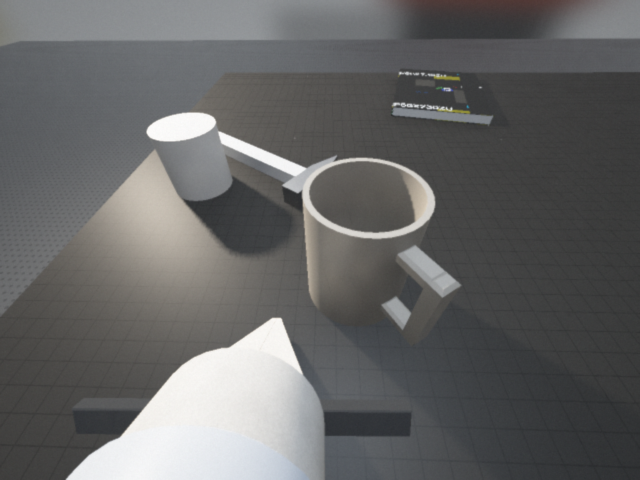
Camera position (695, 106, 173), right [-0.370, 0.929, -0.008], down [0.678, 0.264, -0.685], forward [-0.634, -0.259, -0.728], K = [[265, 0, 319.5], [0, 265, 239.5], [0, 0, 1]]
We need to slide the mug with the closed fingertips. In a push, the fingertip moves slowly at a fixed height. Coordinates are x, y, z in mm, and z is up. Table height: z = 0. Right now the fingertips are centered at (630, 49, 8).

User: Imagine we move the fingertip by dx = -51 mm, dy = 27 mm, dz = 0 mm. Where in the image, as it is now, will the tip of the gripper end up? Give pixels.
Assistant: (340, 275)

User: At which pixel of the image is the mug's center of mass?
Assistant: (364, 258)

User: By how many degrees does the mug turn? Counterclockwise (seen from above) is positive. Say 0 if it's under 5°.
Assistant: -17

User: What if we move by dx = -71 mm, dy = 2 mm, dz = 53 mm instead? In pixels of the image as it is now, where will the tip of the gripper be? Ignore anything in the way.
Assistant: (318, 197)

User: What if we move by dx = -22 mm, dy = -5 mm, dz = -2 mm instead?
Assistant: (286, 294)
